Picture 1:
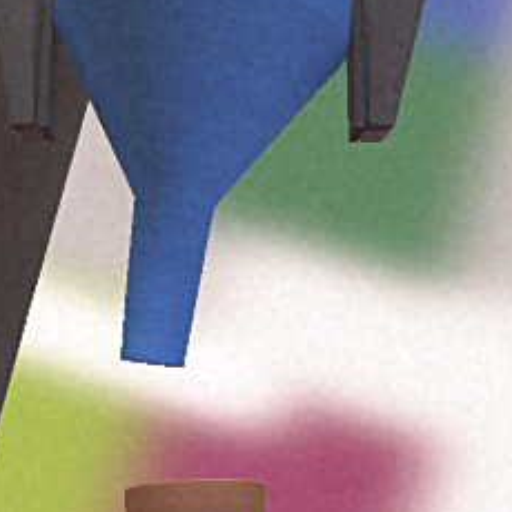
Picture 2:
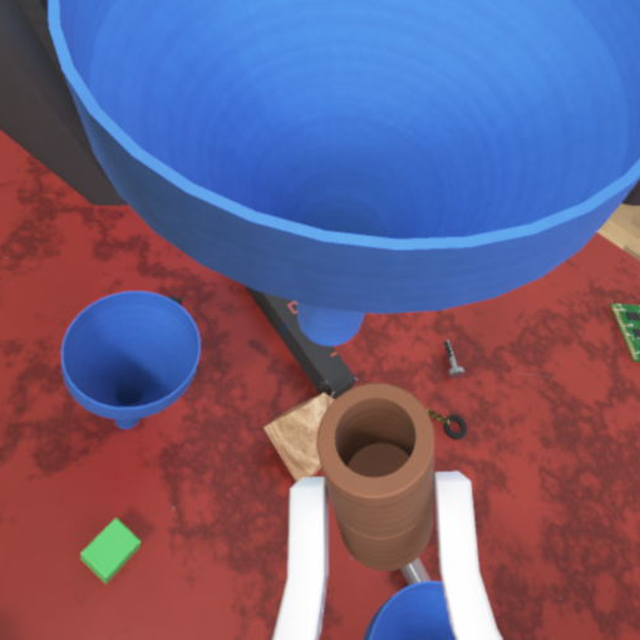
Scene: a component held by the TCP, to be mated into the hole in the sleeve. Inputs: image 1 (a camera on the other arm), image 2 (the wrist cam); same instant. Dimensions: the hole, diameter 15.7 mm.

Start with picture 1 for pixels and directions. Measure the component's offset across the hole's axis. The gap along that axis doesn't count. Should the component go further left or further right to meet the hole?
right

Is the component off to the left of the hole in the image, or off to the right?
It's off to the left.

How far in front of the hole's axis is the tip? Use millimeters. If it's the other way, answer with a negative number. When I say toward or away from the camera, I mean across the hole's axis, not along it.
-12.0

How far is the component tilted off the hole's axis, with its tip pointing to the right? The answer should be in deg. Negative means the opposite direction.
-10

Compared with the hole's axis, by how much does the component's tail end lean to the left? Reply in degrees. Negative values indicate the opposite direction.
-10

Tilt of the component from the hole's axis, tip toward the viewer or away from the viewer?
away

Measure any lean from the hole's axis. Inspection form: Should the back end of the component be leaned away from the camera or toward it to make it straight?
The back end should be leaned 11° away from the camera.
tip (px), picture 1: (151, 363)
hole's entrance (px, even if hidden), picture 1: (194, 486)
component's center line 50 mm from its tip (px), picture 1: (189, 99)
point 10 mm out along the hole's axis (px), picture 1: (192, 425)
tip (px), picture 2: (329, 315)
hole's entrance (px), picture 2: (375, 435)
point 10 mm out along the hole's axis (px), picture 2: (372, 411)
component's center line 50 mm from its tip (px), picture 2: (357, 140)
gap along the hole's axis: 23.7 mm
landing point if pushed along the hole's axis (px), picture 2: (342, 381)
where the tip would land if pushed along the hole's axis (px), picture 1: (156, 495)
